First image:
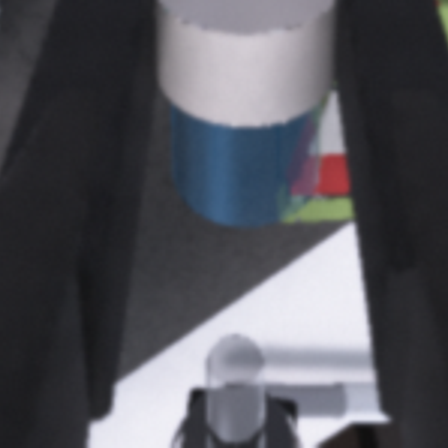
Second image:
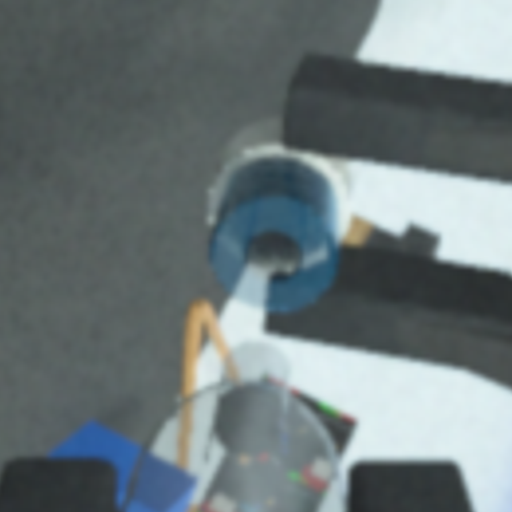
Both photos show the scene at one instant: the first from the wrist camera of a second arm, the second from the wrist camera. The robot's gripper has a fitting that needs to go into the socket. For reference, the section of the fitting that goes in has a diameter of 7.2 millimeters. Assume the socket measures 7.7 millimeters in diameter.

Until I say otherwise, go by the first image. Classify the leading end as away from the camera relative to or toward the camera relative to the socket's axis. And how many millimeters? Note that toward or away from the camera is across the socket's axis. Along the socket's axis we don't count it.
0 mm

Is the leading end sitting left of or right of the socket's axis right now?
Left

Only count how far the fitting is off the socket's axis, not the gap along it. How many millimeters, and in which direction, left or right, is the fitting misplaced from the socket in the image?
1 mm, left
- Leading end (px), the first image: [235, 359]
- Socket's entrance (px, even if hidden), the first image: [246, 171]
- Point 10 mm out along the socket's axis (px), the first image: [246, 243]
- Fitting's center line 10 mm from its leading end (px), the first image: [235, 422]
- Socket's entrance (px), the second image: [273, 256]
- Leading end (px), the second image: [257, 367]
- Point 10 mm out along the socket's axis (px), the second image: [267, 295]
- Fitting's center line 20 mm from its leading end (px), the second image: [238, 493]
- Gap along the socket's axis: 27 mm
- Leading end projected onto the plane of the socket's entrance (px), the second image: [273, 247]
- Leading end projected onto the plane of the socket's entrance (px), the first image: [234, 171]

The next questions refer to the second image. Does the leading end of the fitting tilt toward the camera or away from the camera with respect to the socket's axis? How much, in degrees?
Toward, 0.3°
